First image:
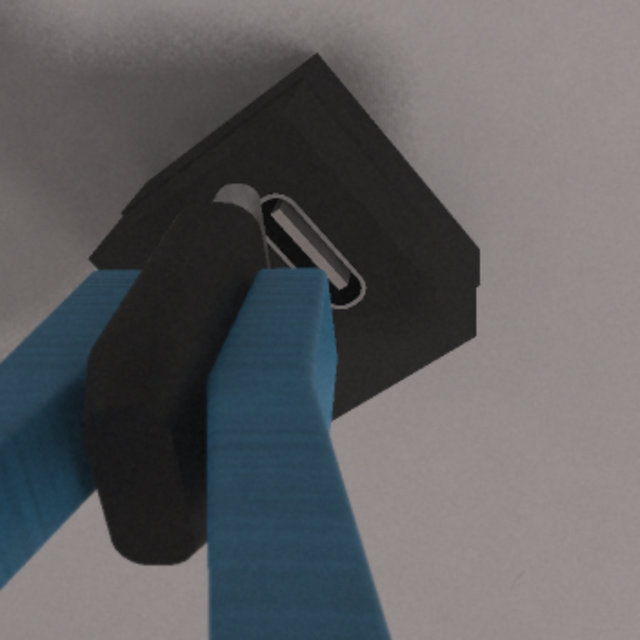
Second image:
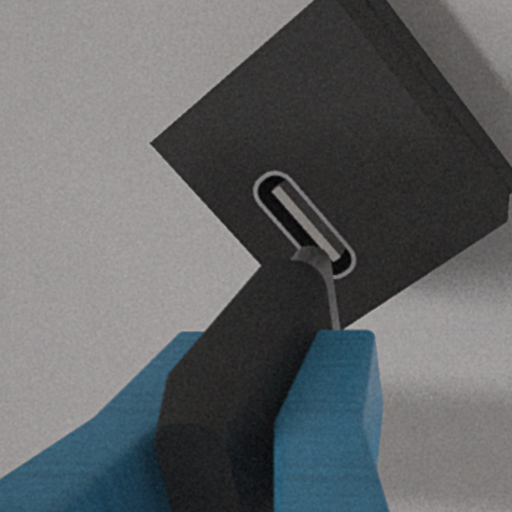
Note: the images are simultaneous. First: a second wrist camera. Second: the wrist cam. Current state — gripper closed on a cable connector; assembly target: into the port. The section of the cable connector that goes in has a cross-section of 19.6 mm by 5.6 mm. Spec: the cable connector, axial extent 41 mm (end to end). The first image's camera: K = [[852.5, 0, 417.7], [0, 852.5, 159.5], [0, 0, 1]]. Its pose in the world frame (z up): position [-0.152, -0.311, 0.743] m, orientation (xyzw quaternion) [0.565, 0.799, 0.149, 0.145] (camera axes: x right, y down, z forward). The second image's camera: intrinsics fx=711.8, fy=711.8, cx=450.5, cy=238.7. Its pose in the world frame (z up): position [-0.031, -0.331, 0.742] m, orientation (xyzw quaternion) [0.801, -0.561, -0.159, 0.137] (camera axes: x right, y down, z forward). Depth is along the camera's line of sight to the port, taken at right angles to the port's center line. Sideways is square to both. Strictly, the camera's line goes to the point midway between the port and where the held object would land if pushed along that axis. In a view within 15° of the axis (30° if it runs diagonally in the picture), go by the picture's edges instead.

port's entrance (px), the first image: (308, 253)
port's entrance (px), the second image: (305, 226)
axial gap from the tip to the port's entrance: 12.7 mm
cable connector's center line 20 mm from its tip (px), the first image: (206, 343)

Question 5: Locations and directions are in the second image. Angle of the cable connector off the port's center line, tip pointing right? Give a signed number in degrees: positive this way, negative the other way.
1

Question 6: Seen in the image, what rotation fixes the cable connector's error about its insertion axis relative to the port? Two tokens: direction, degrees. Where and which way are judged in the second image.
anticlockwise 34

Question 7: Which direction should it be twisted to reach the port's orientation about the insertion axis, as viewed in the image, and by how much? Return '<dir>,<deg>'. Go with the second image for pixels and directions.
counterclockwise,34

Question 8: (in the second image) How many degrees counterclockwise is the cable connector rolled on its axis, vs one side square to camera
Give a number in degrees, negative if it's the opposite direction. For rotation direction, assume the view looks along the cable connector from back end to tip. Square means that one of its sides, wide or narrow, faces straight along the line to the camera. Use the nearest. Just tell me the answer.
35
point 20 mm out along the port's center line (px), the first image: (280, 333)
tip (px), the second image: (319, 303)
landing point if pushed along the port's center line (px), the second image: (339, 267)
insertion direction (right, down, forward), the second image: [0.10, -0.40, 0.91]
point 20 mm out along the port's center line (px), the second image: (264, 280)
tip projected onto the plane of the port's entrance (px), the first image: (269, 206)

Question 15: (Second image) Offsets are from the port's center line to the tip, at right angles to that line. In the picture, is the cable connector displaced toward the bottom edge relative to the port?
Yes
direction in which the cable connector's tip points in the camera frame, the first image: [0.04, -0.41, 0.91]
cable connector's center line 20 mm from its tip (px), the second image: (274, 377)
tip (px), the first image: (247, 251)
